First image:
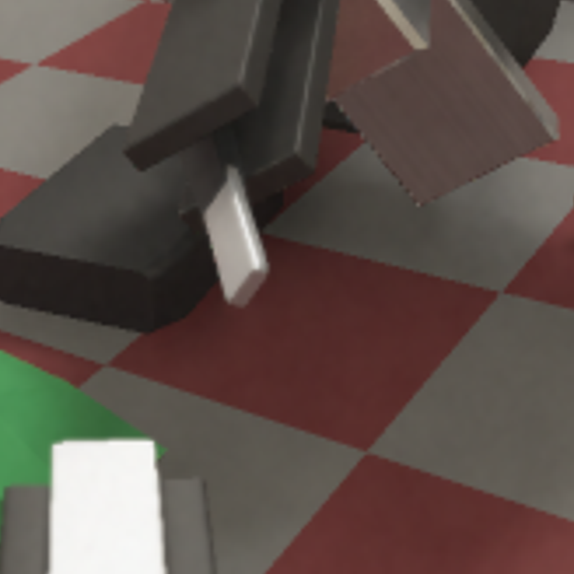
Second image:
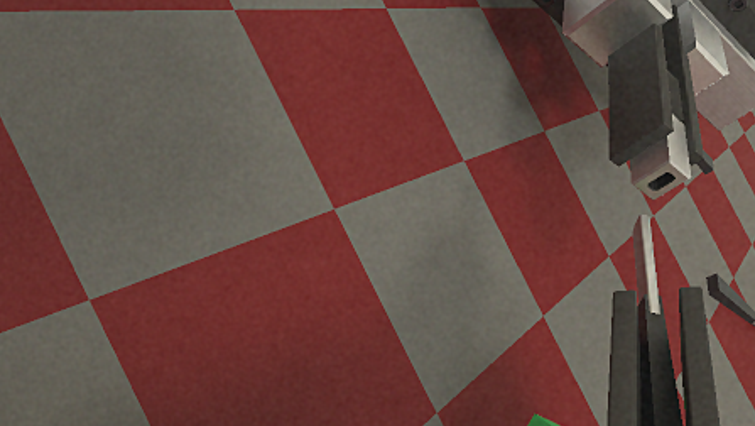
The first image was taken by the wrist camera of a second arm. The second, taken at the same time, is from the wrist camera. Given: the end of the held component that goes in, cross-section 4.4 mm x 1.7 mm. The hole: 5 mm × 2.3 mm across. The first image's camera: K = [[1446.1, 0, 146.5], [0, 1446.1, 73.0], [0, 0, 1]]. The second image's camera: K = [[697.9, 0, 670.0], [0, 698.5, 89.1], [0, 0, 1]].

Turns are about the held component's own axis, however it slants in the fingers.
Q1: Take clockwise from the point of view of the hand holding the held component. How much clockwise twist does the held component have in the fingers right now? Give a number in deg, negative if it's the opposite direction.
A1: 19.7
